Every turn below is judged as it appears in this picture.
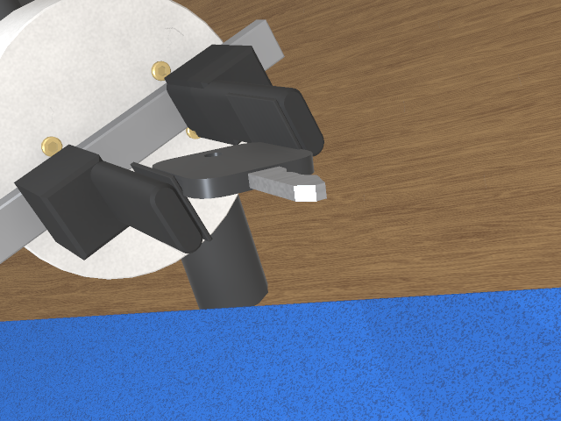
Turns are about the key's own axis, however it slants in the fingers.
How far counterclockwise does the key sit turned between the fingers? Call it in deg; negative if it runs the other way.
-24

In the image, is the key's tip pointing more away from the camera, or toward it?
toward
